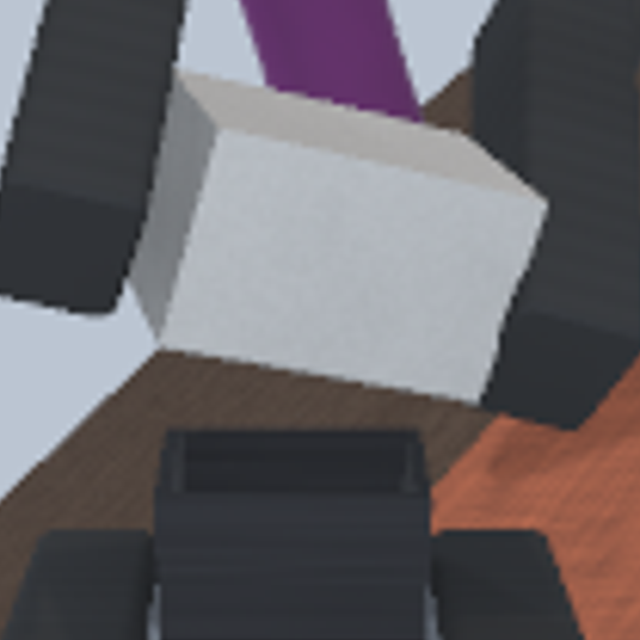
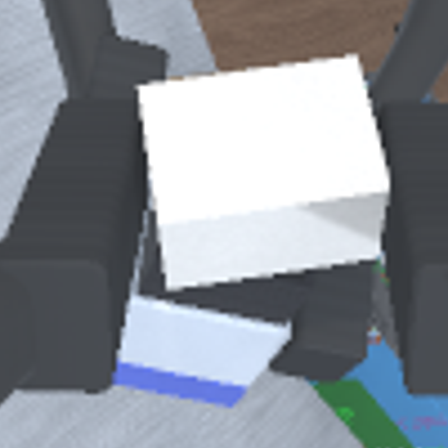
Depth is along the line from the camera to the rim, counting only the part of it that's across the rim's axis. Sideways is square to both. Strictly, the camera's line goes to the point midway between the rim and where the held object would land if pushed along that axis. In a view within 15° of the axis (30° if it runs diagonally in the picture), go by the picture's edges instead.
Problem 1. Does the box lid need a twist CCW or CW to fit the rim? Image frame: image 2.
It needs a 15° twist CW.

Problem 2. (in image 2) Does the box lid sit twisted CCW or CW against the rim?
It sits twisted 15° CCW.

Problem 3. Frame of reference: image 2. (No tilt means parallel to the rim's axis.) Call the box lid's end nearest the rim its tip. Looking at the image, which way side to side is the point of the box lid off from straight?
Right

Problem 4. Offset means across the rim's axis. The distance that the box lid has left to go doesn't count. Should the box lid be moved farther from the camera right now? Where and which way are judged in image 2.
Yes

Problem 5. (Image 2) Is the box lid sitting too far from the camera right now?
No

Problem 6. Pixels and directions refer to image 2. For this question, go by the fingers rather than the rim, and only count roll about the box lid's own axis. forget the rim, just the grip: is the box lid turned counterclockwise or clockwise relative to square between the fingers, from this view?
counterclockwise

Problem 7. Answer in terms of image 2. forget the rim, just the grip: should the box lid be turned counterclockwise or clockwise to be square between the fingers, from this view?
clockwise

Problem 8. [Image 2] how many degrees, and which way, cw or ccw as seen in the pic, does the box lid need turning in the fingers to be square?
10° cw
